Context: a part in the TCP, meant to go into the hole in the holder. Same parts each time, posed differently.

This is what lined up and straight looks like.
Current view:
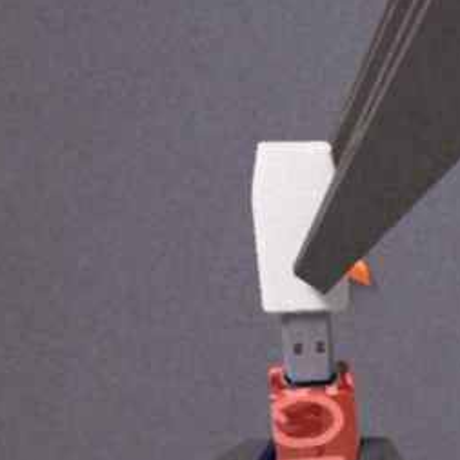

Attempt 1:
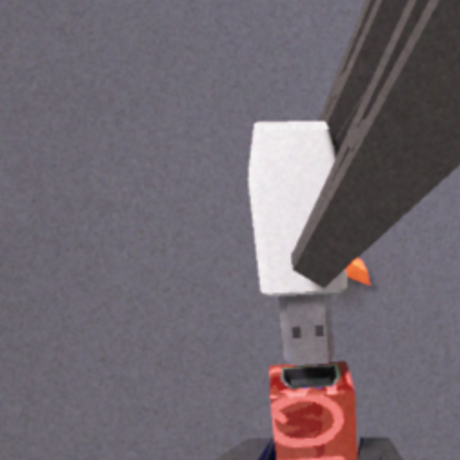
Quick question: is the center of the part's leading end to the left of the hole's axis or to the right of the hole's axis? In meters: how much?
0.0000 m

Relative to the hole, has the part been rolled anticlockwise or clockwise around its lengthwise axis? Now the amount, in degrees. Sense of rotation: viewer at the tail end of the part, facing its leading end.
0 degrees
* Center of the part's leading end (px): [309, 357]
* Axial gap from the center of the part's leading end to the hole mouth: 0.0034 m

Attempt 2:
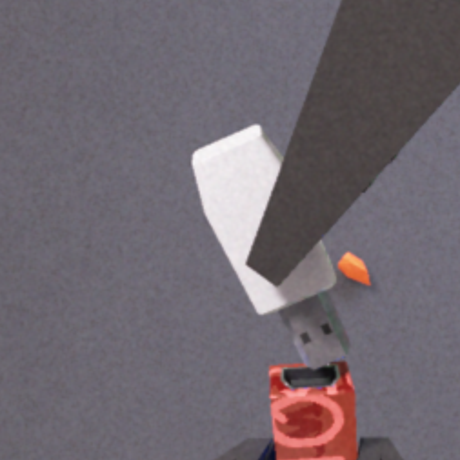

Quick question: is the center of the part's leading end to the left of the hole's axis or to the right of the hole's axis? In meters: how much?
0.0031 m right

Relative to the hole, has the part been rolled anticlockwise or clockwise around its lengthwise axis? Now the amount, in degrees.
1 degree anticlockwise
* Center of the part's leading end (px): [328, 354]
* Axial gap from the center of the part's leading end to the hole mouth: 0.0038 m

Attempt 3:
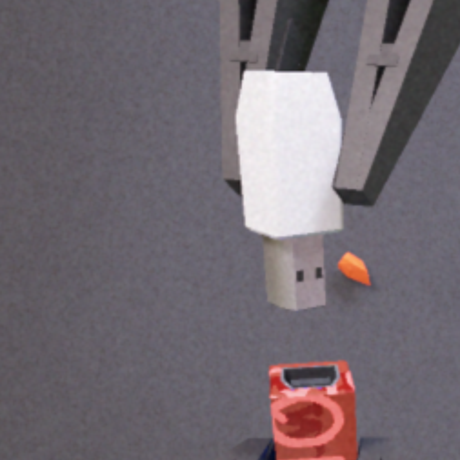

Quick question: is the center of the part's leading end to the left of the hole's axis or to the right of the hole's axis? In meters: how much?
0.0009 m left

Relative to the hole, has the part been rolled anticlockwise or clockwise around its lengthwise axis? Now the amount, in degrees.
29 degrees anticlockwise
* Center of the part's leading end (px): [299, 303]
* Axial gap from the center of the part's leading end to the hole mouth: 0.0093 m

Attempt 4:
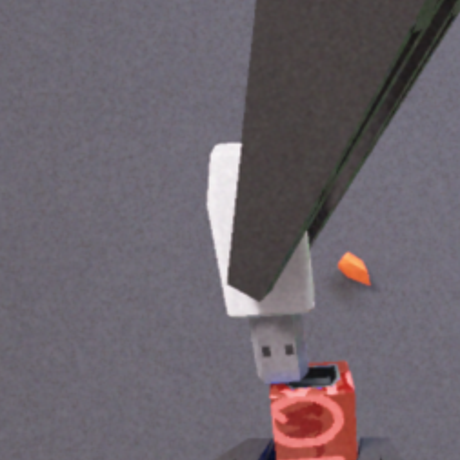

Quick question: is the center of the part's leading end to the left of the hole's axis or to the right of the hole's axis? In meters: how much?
0.0043 m left

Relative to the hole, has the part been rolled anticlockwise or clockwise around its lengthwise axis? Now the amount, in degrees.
3 degrees clockwise
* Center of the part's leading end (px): [283, 373]
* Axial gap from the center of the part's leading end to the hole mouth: 0.0009 m

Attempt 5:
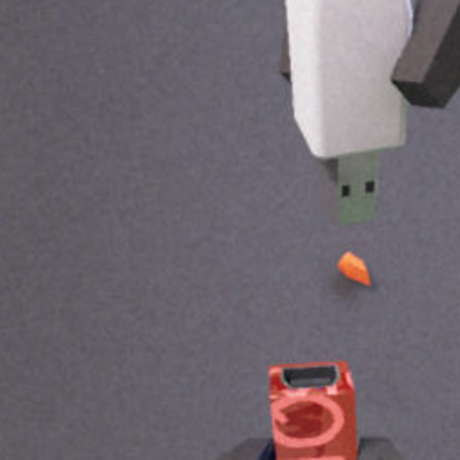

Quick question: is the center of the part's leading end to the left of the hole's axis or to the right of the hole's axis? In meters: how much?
0.0075 m right

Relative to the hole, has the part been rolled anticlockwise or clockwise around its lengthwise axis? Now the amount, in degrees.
11 degrees anticlockwise
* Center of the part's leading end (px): [350, 208]
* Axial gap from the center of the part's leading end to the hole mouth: 0.0264 m

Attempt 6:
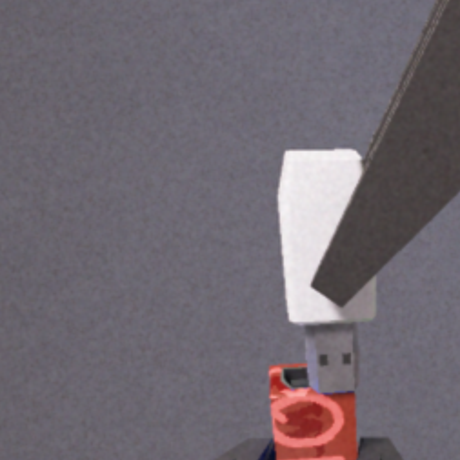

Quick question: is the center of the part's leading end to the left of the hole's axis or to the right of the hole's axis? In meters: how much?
0.0038 m right

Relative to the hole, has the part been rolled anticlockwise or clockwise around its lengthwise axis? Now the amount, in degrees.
1 degree anticlockwise
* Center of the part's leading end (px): [334, 383]
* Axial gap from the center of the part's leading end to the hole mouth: 0.0001 m

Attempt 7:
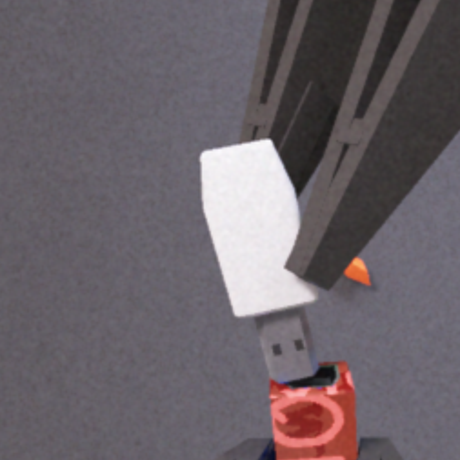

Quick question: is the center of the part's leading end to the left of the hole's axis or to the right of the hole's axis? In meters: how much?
0.0025 m left

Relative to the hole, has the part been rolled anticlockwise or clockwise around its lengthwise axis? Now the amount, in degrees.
2 degrees anticlockwise
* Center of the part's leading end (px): [295, 372]
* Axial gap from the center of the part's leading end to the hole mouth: 0.0009 m
